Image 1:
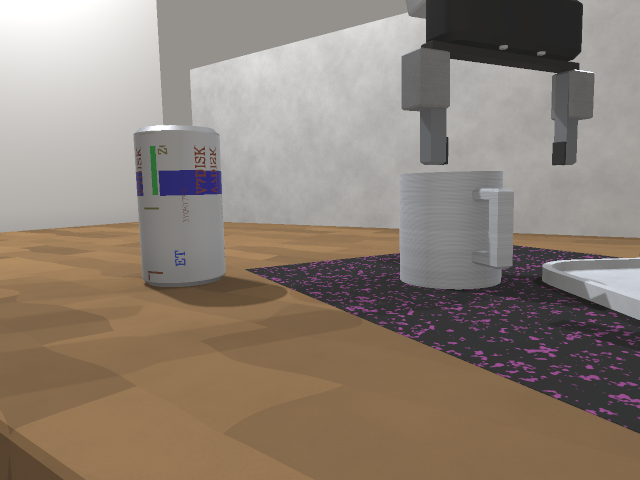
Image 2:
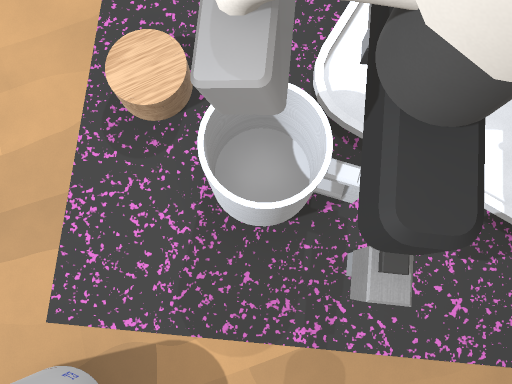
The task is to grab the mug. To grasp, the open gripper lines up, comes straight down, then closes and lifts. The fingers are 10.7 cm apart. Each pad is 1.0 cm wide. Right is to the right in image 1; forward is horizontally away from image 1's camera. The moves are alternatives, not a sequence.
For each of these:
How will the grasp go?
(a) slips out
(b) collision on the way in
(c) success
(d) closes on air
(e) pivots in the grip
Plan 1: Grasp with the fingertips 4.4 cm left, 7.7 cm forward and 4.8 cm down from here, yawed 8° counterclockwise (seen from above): a
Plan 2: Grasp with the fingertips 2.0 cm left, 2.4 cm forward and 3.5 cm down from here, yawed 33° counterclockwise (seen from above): b
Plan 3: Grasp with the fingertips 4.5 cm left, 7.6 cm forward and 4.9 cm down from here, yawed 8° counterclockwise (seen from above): a
